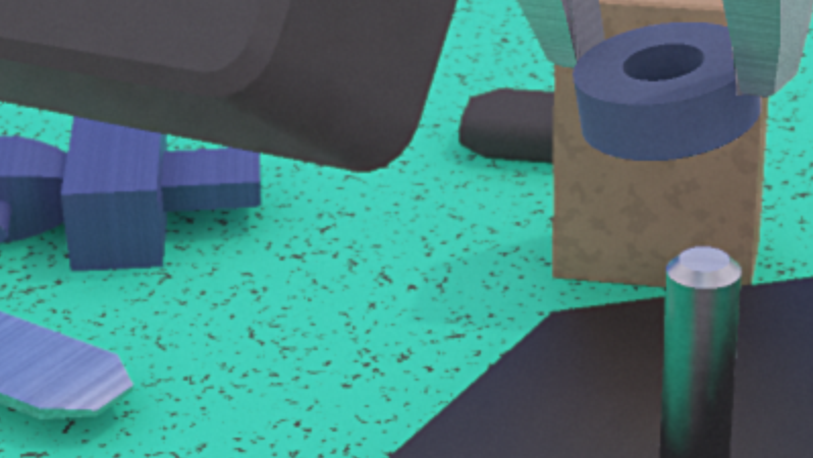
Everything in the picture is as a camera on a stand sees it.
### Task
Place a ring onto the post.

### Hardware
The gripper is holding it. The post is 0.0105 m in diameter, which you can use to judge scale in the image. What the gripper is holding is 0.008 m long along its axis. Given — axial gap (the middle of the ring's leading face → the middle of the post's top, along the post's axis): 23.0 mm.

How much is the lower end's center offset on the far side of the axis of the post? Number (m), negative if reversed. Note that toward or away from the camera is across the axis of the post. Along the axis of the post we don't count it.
-0.0029
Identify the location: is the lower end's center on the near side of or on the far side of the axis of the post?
Near side
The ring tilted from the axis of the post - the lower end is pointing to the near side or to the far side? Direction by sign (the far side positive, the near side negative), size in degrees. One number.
+1
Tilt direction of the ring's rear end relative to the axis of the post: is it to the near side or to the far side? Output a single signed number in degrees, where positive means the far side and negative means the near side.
-1
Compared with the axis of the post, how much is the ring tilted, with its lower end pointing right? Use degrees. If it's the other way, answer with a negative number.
+9
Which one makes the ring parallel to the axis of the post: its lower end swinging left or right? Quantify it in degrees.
9° left
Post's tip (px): (704, 259)
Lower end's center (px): (670, 118)
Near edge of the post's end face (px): (704, 271)
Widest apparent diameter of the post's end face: 50 px
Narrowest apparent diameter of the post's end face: 24 px
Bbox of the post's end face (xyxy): [679, 247, 729, 271]
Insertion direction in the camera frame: [0.02, 0.84, 0.54]
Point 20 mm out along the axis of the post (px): (710, 130)
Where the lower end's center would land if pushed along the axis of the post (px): (665, 267)
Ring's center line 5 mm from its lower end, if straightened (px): (672, 84)
